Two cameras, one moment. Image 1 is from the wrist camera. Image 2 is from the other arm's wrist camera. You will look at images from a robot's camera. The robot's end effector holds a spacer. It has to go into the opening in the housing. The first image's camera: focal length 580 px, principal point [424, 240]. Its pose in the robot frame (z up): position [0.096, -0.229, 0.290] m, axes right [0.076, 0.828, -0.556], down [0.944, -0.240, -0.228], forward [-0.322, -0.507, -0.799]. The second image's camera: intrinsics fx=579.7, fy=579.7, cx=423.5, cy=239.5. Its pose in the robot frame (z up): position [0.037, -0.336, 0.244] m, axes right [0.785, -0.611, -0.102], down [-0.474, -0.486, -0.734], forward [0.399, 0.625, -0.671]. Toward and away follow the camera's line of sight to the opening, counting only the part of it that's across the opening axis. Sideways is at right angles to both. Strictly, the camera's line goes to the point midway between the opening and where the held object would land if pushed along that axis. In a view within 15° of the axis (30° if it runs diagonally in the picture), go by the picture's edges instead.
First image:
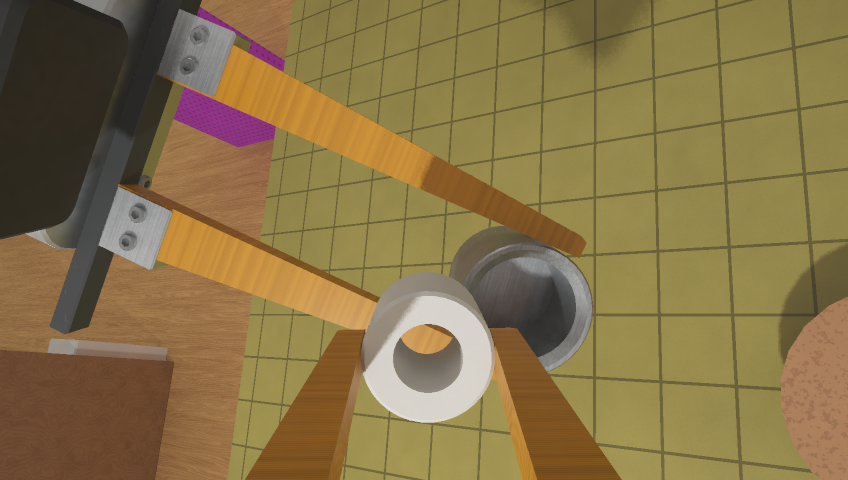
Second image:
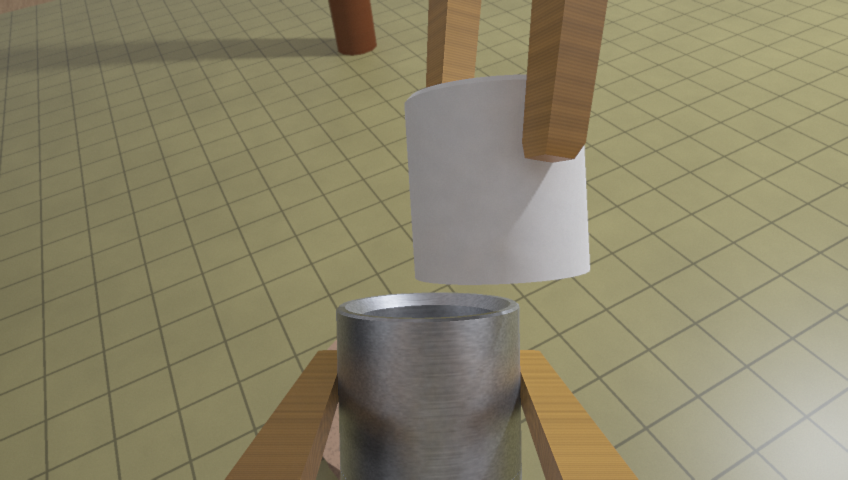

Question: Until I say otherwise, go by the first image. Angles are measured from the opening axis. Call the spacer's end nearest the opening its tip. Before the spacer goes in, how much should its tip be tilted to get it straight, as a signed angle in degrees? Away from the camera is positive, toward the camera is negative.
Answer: -2°

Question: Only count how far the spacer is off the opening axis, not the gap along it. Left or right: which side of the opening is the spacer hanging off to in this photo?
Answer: left
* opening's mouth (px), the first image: [525, 311]
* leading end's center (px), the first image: [426, 326]
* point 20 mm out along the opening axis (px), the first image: [544, 337]
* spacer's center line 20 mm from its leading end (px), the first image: [427, 352]
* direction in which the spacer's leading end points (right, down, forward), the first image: [0.00, -0.09, 1.00]
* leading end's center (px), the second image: [500, 272]
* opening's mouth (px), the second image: [427, 303]
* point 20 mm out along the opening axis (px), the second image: [425, 185]
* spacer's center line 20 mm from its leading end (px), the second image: [492, 123]
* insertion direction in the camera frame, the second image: [0.02, 1.00, 0.04]
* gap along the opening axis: 6.9 mm
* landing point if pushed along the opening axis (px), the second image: [501, 323]
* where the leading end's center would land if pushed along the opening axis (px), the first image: [426, 317]

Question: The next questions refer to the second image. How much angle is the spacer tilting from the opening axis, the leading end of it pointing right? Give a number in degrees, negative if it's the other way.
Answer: 2

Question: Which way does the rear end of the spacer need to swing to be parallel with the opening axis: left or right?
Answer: right
